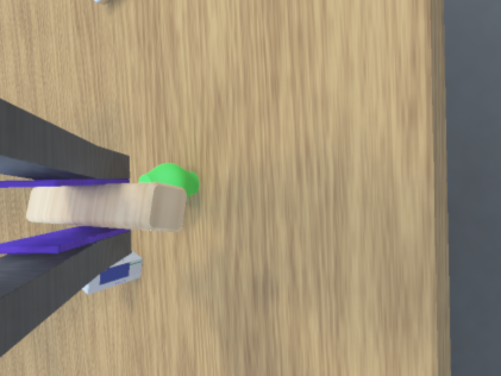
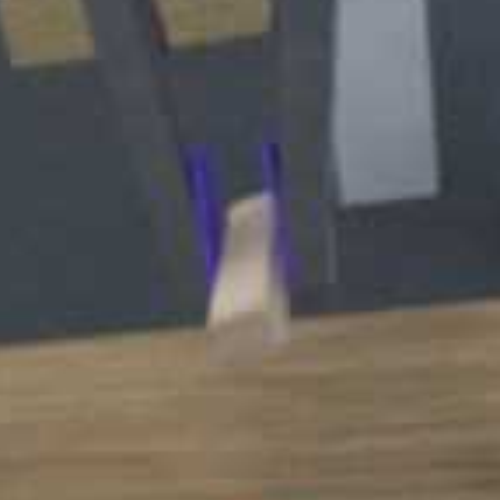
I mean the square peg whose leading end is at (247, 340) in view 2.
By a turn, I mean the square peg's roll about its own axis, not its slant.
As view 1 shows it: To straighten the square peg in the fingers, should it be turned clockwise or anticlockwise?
anticlockwise

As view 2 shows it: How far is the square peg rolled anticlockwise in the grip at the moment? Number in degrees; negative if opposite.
12

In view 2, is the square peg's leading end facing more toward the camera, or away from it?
toward

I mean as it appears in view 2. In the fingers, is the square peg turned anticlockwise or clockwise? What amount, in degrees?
anticlockwise, 12°
